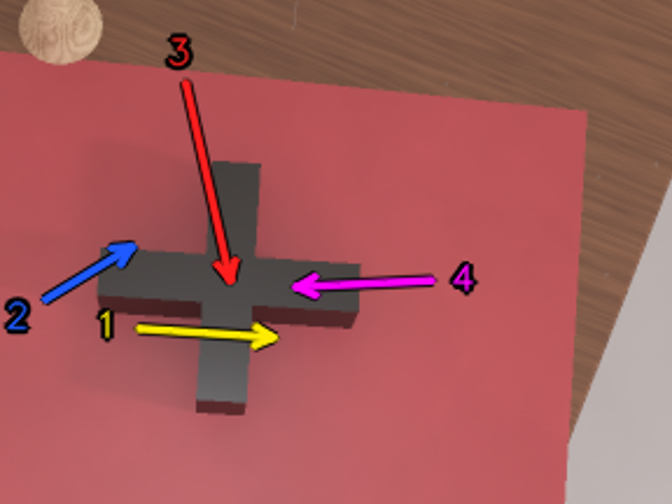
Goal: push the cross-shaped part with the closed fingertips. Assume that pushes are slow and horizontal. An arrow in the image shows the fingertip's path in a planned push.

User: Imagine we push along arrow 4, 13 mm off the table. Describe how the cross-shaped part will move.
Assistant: It slides along with almost no turn.
